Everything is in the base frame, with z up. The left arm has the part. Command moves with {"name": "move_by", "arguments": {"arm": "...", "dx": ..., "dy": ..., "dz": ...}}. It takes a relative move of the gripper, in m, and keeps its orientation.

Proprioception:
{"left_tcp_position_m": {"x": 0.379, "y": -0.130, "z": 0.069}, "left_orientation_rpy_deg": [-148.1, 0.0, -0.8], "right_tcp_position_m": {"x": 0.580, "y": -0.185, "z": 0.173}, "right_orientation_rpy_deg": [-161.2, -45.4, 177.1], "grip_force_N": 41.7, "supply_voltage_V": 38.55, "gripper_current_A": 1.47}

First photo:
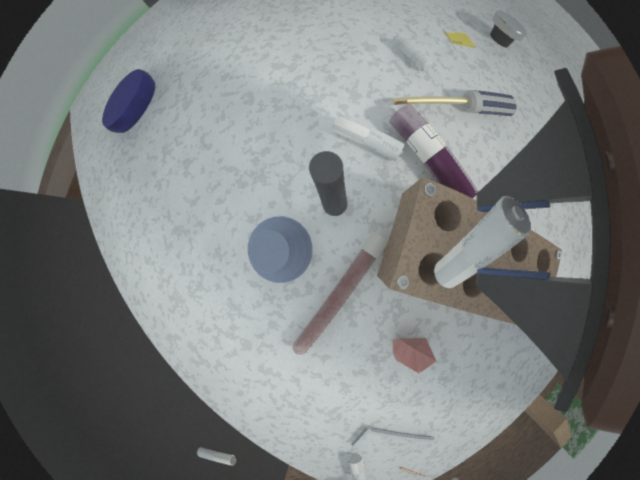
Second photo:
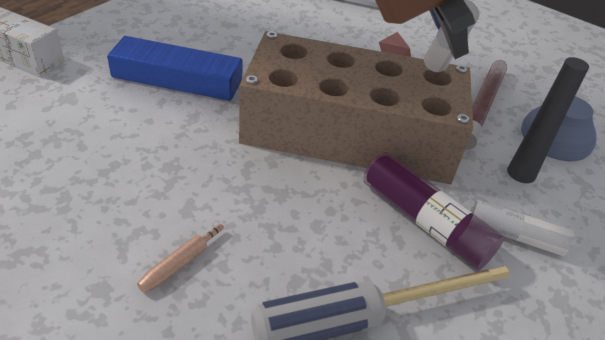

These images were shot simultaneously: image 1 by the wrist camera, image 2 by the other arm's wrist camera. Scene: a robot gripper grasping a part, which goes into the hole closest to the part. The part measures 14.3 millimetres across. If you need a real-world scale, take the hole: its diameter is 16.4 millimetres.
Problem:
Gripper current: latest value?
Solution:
1.47 A
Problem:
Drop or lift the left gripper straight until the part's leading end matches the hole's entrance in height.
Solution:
{"name": "move_by", "arguments": {"arm": "left", "dx": 0.000, "dy": 0.000, "dz": -0.010}}
